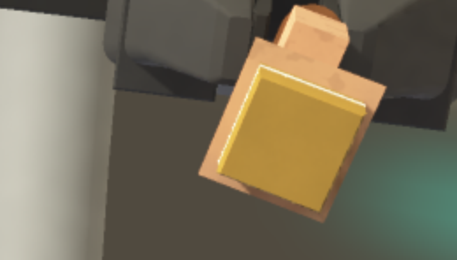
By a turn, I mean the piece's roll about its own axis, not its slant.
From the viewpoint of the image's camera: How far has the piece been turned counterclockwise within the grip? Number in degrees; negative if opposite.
-14

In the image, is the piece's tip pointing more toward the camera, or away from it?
Toward
